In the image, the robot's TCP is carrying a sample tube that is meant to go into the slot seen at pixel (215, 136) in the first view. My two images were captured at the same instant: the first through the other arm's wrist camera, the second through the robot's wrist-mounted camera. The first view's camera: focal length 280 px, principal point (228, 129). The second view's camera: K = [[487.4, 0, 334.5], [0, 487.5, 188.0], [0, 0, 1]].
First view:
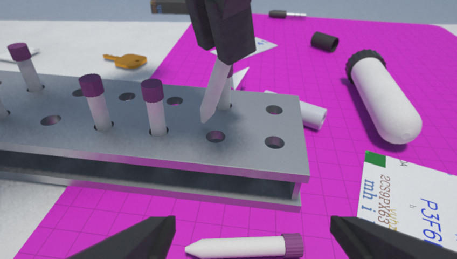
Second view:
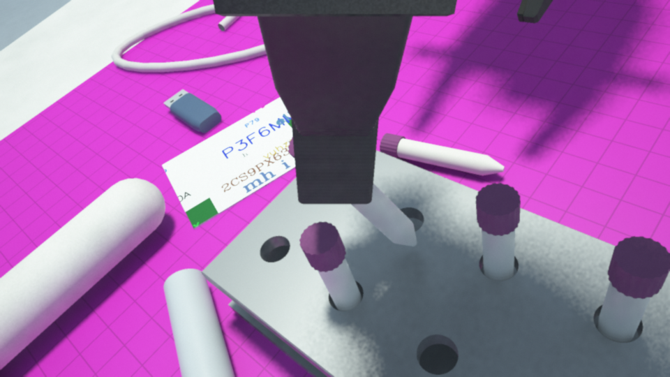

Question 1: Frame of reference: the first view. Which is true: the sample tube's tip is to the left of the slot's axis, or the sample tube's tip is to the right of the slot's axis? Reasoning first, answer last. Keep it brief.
Leading end at (203, 122), slot at (215, 136)
Gap along the axis ≈ 2.9 mm
Pushed straight in, it lands at (203, 126)
Its miss has a component of 12.3 px left
Scale that way ≈ 1.83 px/mm
Offset = 12.3 / 1.83 = 6.7 mm
Answer: left
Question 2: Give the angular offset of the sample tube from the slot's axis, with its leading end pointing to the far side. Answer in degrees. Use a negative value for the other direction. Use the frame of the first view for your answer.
-11
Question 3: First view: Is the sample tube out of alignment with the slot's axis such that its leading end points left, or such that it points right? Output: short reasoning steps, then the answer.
Leading end at (203, 122)
30 mm back along its center line: (220, 71)
If it were straight, that would be at (201, 72)
The difference has a component of 19.5 px right
At about 2.01 px/mm, that's 19.5 / 2.01 = 9.7 mm
Its tail end leans asin(9.7 / 30) = 19° that way, so its leading end points left
Answer: left
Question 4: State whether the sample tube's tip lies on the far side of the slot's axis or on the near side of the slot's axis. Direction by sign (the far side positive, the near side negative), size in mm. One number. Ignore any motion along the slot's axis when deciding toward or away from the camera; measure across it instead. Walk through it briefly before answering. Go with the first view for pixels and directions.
The first view: leading end at (203, 122), slot at (215, 136)
The second view: leading end at (414, 243), slot at (407, 220)
Let g be the gap along the axis, d the offset away from the first view's camera, and s the offset to the right in the first view
s ≈ -6.7 mm
In the first view it looks 7.8 mm out along the axis: 0.78 g + 0.63 d + 0.02 s = 7.8
In the second view it looks -7.1 mm out along the axis: 0.62 g - 0.65 d + 0.45 s = -7.1
Solving: g = 2.9 mm, d = 9.0 mm
Answer: 9.0
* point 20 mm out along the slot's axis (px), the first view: (215, 104)
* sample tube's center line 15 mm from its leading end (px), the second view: (387, 217)
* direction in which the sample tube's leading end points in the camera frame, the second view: [0.59, 0.54, 0.60]
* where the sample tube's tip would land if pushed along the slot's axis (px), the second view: (415, 248)
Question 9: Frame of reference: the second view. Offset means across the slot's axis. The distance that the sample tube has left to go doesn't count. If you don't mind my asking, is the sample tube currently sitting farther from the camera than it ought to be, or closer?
closer
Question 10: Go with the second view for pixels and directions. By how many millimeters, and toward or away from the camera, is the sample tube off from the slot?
11.2 mm toward the camera.
